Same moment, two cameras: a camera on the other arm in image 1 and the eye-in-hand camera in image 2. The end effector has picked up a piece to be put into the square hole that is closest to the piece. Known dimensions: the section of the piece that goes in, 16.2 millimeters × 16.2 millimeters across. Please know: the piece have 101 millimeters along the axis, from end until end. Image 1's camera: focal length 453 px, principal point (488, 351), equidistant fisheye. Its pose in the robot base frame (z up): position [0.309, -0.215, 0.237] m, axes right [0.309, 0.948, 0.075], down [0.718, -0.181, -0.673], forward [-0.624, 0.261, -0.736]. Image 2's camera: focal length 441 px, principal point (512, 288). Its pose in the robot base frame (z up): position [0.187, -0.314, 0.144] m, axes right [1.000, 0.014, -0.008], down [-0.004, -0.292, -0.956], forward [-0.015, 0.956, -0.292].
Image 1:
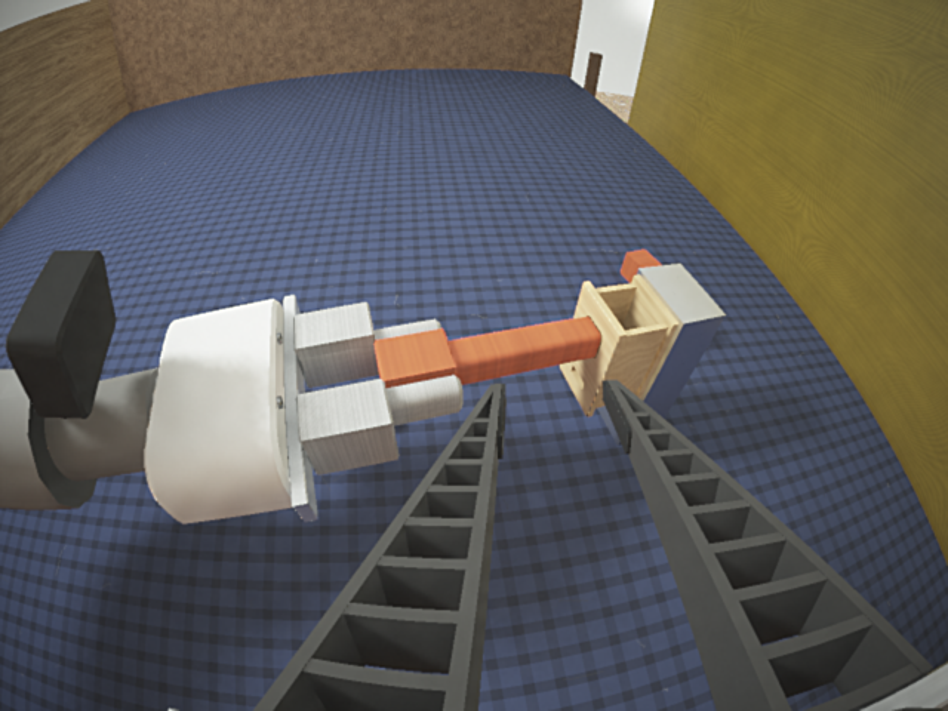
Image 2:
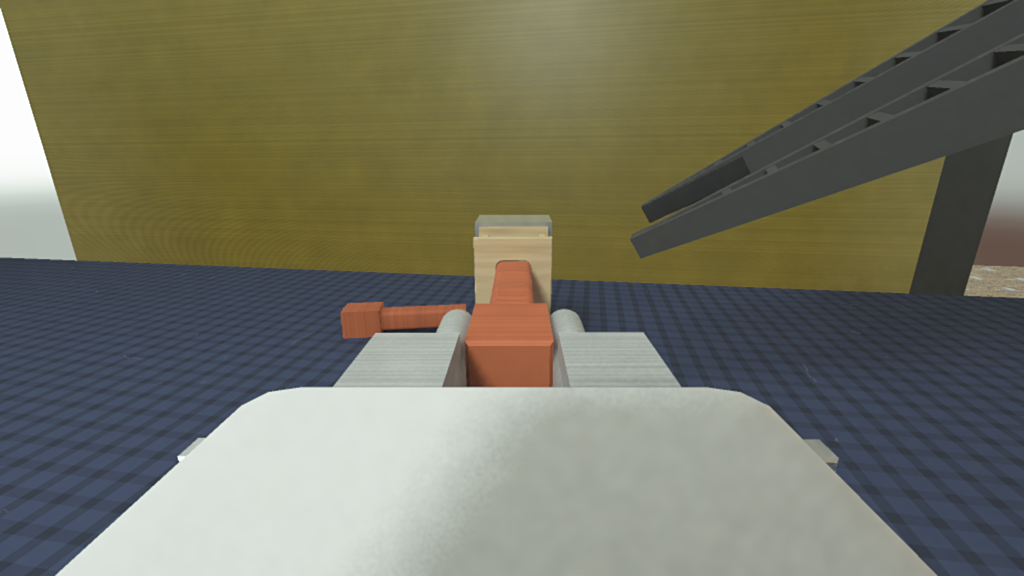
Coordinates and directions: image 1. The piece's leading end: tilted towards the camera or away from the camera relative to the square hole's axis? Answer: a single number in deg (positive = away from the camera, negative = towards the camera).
0.0

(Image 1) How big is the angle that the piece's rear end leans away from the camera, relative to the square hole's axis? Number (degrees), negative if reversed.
0.0

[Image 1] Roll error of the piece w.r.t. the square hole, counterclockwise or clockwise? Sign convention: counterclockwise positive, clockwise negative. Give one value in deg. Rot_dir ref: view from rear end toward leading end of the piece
0.0
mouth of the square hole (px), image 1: (591, 336)
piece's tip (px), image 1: (591, 336)
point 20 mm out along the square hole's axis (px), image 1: (554, 344)
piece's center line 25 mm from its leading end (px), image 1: (544, 345)
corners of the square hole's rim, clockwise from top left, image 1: (587, 313), (603, 336), (594, 360), (580, 336)
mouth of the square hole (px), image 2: (513, 277)
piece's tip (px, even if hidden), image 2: (513, 277)
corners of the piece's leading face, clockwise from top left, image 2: (497, 262), (529, 261), (529, 292), (497, 292)
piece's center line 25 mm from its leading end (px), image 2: (512, 293)
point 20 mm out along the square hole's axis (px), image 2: (513, 290)
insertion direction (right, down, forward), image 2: [0.01, -0.29, 0.96]
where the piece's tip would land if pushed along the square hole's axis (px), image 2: (513, 277)
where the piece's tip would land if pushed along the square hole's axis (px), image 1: (591, 336)
